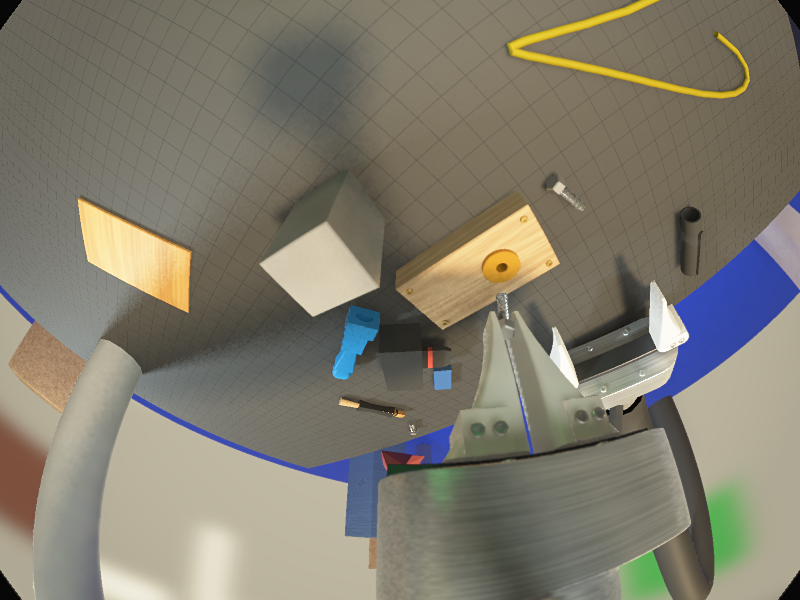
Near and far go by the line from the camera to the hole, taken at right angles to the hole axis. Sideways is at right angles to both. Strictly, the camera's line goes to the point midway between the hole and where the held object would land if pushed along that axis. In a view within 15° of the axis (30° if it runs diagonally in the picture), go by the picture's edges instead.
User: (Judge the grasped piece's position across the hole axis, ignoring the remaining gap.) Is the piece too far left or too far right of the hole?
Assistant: left
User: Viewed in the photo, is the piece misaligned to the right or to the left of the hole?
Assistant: Left
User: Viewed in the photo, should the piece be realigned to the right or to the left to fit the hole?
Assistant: Right
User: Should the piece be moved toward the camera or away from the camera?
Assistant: toward the camera
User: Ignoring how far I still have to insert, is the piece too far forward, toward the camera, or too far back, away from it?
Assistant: It's too far back.
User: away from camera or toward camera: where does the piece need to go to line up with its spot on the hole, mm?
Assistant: toward camera, 8.0 mm
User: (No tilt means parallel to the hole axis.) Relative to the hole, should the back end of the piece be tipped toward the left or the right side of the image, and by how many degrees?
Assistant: Toward the right side, 9 degrees
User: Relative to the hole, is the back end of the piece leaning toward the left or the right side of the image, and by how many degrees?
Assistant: Toward the left side, 9 degrees
